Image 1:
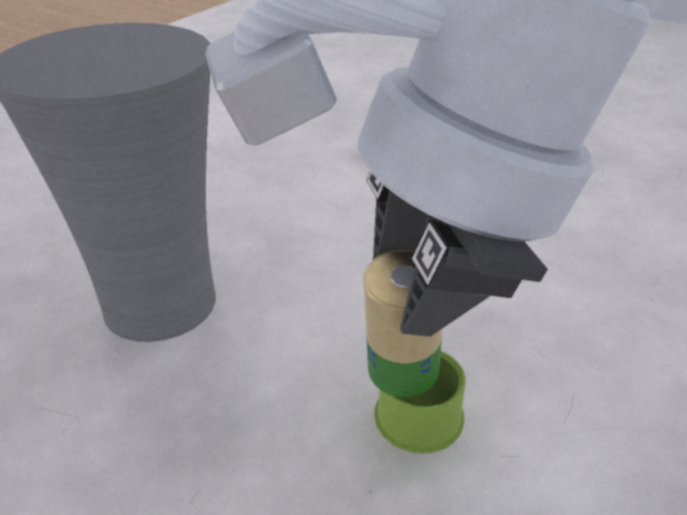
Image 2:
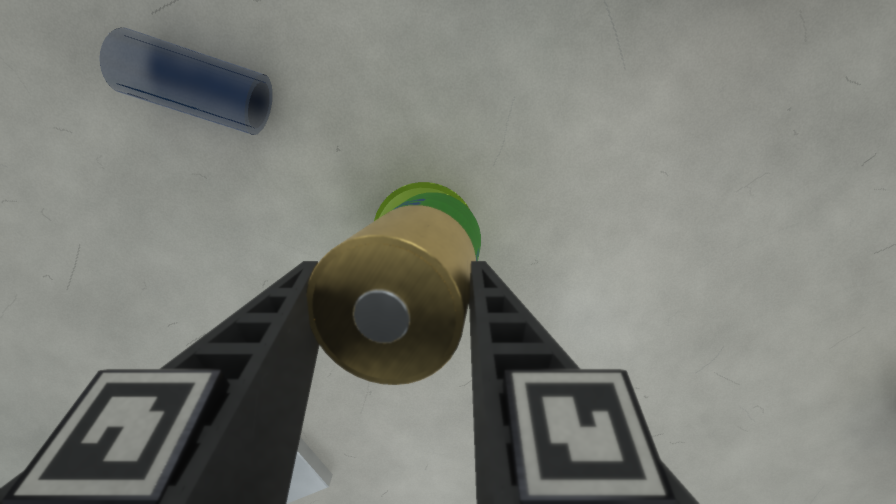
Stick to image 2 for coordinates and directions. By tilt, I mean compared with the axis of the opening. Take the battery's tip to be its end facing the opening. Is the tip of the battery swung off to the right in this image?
Yes.

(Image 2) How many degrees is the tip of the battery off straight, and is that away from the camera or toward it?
4°, away from the camera

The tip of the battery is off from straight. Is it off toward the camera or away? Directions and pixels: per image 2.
away

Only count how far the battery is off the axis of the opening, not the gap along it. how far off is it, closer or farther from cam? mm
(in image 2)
closer, 8.4 mm

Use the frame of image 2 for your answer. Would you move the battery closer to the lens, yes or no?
No

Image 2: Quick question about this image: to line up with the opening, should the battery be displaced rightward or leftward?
It should be displaced leftward.
